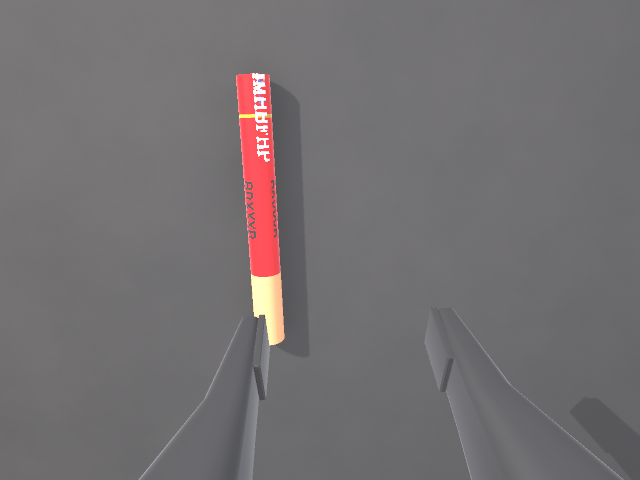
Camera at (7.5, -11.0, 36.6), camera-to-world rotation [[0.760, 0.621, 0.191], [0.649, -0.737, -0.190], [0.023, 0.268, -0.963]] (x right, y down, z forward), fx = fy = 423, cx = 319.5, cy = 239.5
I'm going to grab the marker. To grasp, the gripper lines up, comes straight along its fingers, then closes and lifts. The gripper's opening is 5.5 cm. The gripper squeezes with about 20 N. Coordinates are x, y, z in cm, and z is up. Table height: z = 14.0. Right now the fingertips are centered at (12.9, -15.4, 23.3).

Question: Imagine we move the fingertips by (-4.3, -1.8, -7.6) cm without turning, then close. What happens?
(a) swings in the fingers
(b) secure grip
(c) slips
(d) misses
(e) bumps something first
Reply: c

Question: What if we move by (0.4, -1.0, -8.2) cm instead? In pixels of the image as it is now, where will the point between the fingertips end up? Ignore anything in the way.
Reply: (328, 273)

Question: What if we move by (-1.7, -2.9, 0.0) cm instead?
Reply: (255, 358)

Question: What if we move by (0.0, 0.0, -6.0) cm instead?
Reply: (336, 269)
